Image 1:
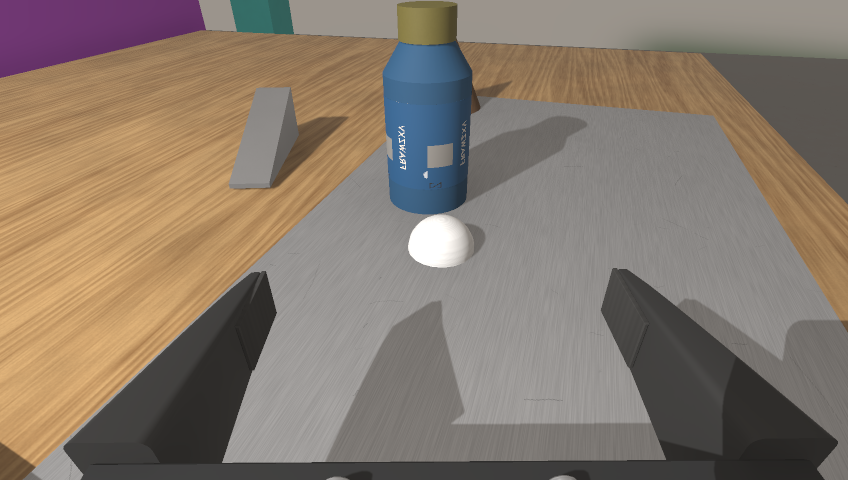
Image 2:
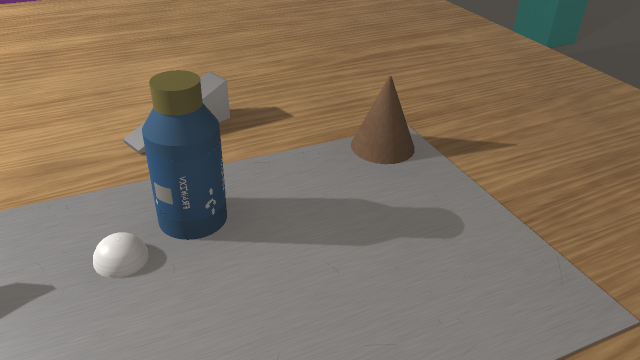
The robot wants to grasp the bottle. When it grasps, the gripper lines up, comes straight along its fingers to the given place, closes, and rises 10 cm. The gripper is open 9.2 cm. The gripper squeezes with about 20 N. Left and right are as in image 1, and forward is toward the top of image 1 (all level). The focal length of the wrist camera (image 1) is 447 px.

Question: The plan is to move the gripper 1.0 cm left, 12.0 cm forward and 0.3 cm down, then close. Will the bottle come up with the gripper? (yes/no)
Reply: no

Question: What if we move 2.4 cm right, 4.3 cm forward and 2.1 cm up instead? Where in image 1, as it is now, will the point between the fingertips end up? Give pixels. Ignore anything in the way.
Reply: [509, 156]

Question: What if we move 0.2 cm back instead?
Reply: [438, 296]
